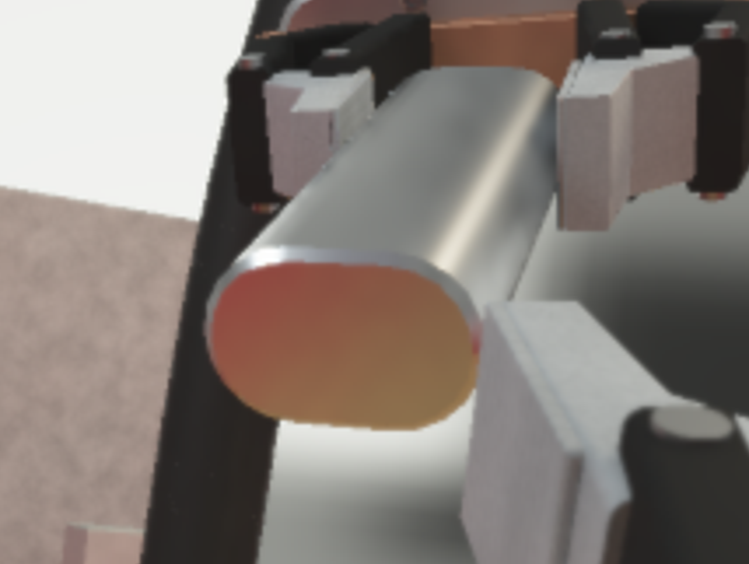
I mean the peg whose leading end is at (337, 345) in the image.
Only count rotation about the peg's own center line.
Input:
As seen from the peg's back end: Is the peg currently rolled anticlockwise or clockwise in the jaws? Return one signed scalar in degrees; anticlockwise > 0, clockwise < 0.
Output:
+3
